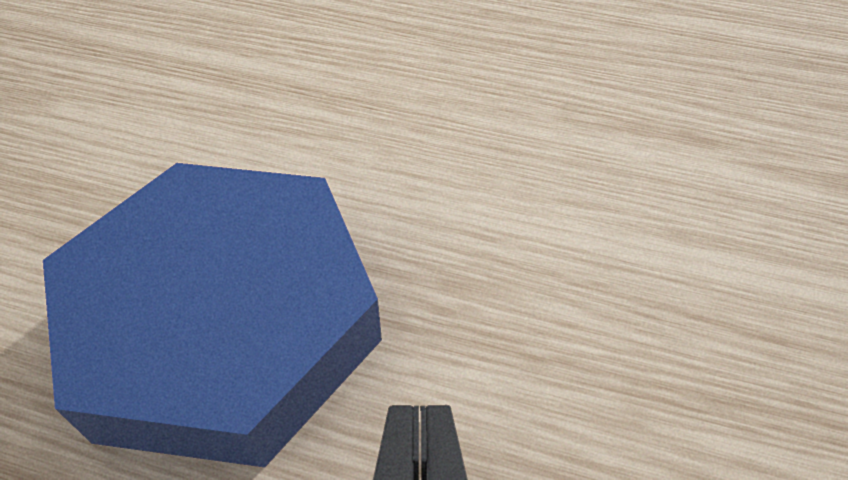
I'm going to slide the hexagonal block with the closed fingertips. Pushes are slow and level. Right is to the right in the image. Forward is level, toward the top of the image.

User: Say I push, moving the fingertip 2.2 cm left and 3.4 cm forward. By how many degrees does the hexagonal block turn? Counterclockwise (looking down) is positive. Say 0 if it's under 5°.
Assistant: 23
